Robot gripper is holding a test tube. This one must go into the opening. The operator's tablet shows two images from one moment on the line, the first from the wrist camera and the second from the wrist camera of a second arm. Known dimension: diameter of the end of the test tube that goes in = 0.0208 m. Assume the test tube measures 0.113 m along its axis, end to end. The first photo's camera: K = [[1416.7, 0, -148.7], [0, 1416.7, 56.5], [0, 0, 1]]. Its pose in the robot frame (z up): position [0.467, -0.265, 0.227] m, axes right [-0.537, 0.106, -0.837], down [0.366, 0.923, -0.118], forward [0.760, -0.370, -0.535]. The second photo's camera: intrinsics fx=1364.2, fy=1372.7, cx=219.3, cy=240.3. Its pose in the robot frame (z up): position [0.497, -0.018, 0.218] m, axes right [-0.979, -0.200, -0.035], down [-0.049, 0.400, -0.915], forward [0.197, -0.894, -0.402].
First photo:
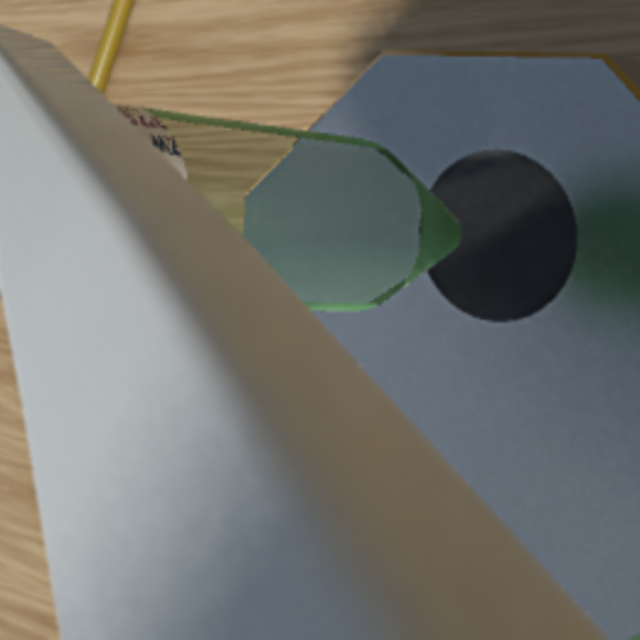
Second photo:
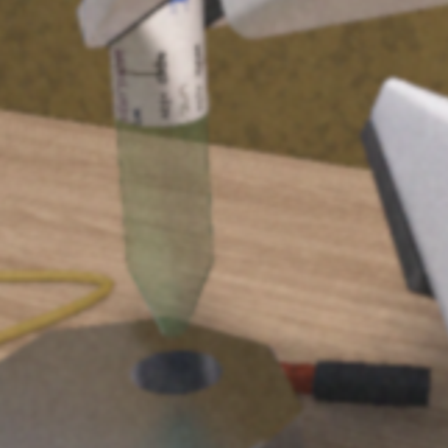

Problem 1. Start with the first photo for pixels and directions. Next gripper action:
It's lined up and straight, so guide it straight in.
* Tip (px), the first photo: [443, 232]
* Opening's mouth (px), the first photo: [494, 235]
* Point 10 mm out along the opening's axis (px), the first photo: [447, 231]
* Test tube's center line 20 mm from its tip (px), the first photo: [339, 223]
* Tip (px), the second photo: [174, 332]
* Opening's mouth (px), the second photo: [176, 372]
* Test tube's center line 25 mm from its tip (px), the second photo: [168, 237]
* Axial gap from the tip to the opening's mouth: 11.0 mm
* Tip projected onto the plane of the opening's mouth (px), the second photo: [176, 372]
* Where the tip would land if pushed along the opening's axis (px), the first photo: [495, 236]
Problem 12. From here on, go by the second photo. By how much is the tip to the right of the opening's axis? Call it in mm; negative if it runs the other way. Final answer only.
0.0
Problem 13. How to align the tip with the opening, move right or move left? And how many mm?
0.0 mm
